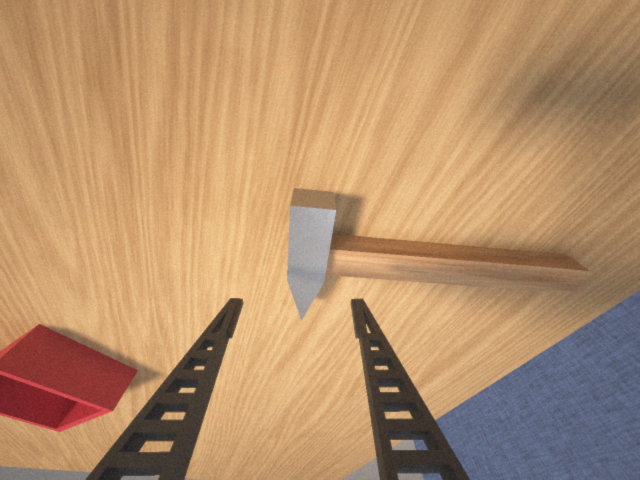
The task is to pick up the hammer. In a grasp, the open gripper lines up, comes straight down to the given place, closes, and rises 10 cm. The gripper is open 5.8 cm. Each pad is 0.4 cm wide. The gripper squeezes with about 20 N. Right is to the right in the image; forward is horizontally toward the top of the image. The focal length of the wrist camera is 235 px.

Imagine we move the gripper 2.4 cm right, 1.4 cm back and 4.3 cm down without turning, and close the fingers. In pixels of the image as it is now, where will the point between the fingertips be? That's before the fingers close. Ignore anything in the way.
(335, 267)

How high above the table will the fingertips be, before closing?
1.2 cm

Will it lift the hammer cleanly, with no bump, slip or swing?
No
